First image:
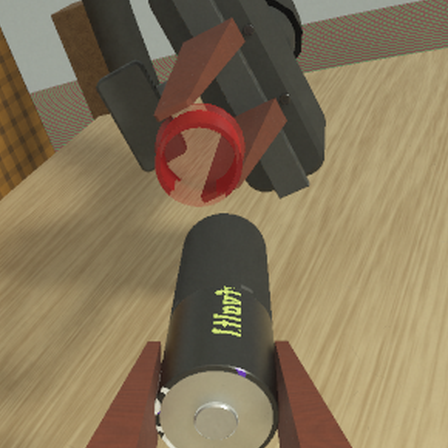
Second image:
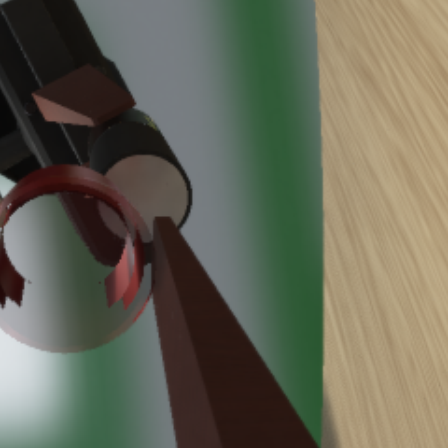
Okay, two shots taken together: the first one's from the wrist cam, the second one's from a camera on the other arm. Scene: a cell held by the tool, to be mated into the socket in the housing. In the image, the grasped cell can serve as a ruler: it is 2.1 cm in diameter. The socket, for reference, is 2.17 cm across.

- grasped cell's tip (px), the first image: x=224, y=251
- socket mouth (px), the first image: x=198, y=165
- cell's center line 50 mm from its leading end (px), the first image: x=219, y=356
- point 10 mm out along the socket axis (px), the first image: x=197, y=174
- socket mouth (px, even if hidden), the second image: x=64, y=234
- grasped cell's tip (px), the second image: x=142, y=199
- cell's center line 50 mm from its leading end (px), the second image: x=128, y=156
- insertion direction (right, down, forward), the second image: [-0.01, 0.11, -0.99]
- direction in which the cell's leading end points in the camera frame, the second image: [-0.02, 0.15, -0.99]
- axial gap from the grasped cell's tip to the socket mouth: 29 mm
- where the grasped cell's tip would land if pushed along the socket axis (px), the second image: x=157, y=230
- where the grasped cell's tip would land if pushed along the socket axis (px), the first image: x=223, y=214
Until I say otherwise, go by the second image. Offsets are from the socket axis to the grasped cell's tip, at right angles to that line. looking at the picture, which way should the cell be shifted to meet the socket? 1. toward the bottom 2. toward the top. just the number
1
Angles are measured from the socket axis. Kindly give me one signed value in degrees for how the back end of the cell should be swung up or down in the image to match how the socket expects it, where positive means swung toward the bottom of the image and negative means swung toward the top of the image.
+2°
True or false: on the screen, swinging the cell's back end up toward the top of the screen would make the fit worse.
True
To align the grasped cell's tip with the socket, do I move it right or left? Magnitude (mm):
left, 16 mm
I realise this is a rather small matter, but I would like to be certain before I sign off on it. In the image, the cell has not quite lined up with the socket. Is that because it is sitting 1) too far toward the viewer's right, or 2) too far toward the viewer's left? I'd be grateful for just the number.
1
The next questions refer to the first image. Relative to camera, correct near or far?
Near
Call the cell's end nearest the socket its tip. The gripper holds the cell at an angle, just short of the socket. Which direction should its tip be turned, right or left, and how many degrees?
Left, 2 degrees
